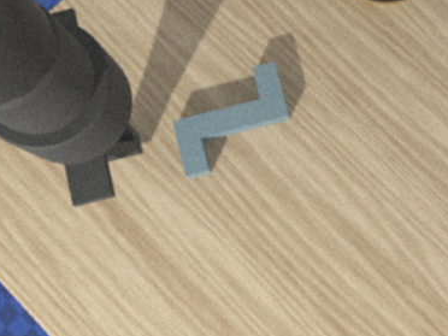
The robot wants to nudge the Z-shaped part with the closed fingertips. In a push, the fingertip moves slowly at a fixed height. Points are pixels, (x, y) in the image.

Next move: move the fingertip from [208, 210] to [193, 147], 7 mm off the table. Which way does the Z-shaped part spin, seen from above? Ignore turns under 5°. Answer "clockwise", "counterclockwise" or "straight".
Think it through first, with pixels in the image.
In the image, it goes mostly up.
The center of mass is at [231, 120].
The push's line passes left of the center of mass.
Pushing up, left of the center of mass, turns it clockwise.
Answer: clockwise
